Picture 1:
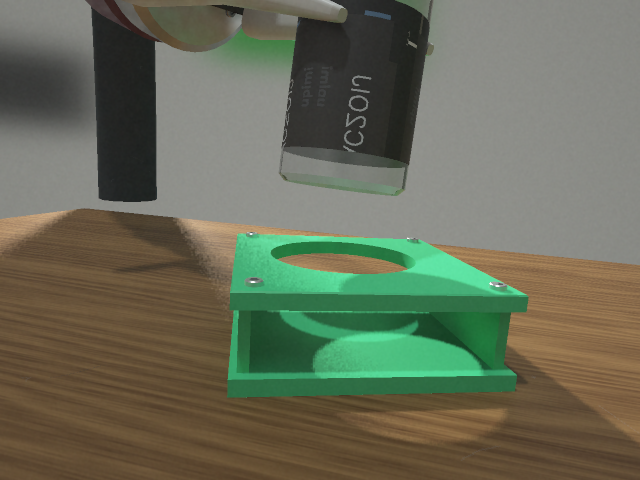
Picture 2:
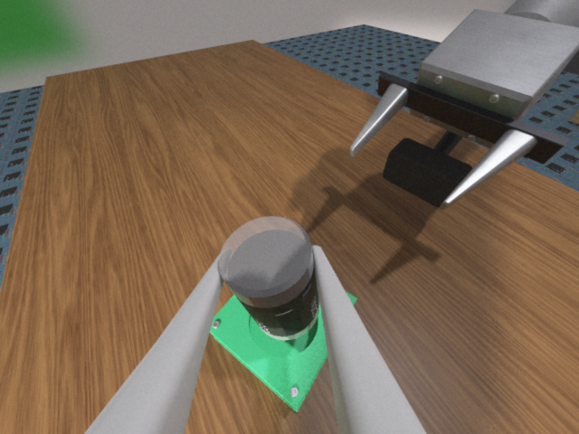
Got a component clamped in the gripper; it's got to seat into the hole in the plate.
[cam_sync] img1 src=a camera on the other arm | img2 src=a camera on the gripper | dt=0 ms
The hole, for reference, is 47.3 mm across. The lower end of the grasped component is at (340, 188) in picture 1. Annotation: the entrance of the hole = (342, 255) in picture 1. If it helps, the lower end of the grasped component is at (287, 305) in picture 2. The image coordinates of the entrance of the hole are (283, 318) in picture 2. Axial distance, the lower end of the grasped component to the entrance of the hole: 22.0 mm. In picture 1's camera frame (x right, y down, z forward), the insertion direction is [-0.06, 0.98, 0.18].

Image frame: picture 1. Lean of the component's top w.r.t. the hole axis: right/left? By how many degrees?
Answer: right, 4°

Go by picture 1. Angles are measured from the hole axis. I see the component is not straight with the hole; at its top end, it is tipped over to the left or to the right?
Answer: It is tipped to the right.

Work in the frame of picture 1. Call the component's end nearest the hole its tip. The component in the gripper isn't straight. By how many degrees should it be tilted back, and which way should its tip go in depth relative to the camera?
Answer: 6°, tip away from the camera

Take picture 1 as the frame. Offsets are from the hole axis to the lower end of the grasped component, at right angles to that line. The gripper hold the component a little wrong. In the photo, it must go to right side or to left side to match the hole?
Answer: Right side

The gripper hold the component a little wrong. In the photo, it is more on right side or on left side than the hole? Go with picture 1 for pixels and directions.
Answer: Left side
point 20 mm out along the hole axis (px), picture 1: (347, 194)
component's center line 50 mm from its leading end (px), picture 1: (363, 25)
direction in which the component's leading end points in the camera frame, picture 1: [-0.14, 0.99, 0.08]
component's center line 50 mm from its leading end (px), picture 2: (270, 264)
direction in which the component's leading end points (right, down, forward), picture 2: [0.15, 0.65, 0.75]
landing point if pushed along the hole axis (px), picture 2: (288, 318)
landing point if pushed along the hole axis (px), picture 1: (335, 256)
